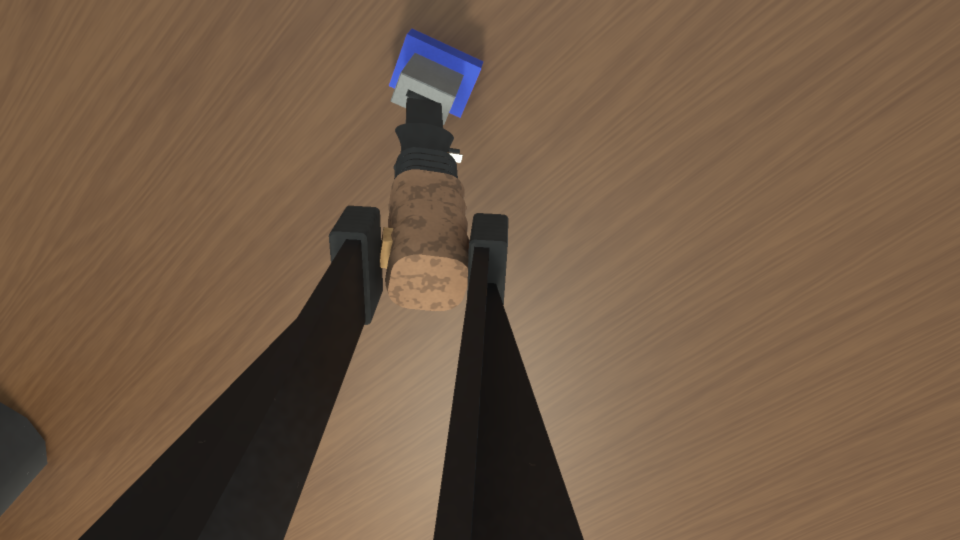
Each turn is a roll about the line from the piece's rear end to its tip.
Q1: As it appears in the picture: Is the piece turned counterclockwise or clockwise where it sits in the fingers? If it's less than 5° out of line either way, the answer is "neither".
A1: Clockwise
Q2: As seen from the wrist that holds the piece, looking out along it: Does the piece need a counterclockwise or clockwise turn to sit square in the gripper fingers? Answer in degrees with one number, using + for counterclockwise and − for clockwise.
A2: 11
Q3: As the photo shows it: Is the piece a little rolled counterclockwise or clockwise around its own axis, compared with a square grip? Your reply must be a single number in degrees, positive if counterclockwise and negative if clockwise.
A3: -11
